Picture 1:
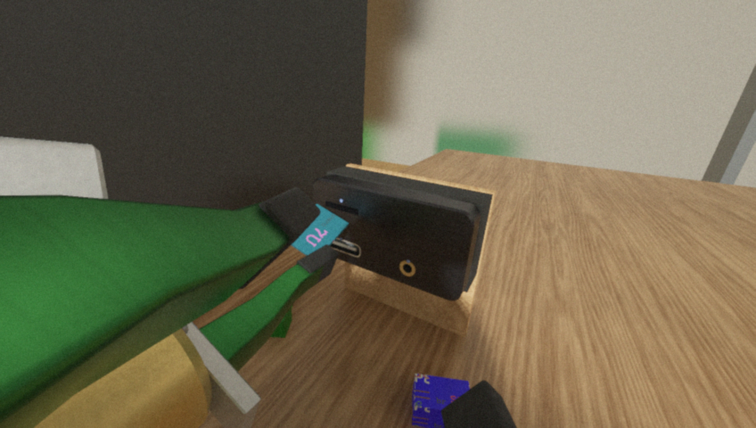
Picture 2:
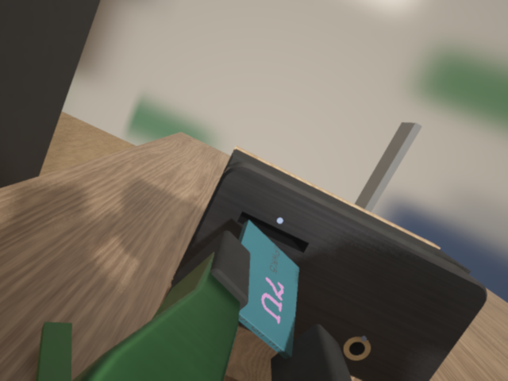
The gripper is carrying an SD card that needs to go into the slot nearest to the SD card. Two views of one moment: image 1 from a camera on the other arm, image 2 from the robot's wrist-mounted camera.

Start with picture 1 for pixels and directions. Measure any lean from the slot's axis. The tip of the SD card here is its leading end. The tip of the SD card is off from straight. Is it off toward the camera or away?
toward

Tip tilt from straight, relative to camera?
12° toward the camera.

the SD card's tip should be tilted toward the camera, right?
no

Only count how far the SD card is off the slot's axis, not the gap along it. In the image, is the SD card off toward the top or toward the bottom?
Bottom

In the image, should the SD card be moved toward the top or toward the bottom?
Top

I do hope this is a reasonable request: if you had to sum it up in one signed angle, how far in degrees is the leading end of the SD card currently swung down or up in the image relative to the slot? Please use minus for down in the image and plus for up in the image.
+17°

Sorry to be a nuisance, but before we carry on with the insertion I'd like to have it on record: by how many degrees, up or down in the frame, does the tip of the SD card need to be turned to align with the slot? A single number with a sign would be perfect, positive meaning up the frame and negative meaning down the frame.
-17°

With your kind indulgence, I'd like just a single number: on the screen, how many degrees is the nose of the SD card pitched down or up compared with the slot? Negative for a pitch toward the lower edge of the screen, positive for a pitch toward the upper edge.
+17°

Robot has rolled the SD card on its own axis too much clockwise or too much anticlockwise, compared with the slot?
clockwise

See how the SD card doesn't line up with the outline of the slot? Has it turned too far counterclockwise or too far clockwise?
clockwise

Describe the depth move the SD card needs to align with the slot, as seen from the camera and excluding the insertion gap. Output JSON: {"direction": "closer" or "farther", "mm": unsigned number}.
{"direction": "closer", "mm": 0.9}

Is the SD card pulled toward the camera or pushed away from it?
pushed

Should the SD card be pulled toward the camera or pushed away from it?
pulled
